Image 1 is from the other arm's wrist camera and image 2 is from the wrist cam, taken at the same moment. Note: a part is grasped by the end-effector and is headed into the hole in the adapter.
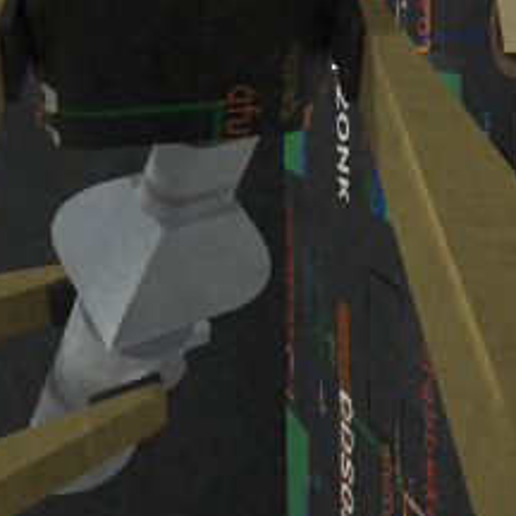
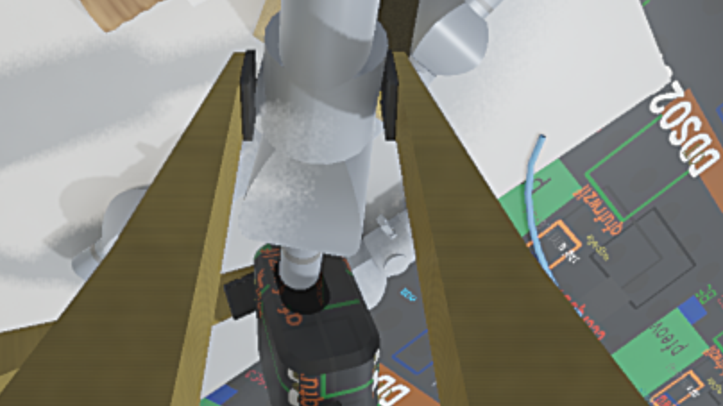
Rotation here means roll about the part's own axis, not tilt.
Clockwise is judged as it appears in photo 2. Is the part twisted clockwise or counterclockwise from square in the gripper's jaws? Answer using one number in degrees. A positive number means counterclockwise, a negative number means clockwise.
-9
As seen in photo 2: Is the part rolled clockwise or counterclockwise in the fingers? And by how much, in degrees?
Clockwise, 9°
